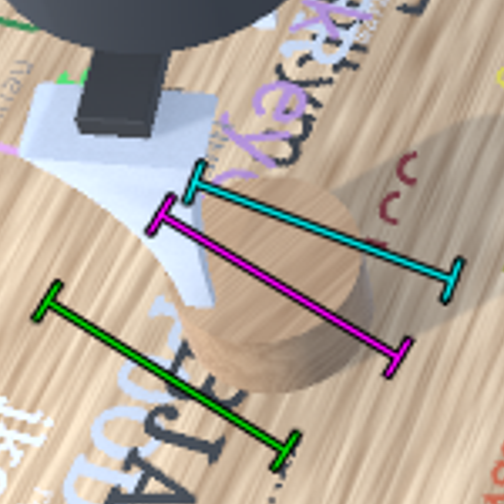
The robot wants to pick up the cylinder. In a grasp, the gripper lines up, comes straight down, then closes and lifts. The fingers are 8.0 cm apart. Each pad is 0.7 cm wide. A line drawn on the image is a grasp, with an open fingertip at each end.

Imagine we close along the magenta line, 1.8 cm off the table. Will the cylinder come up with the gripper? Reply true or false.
true
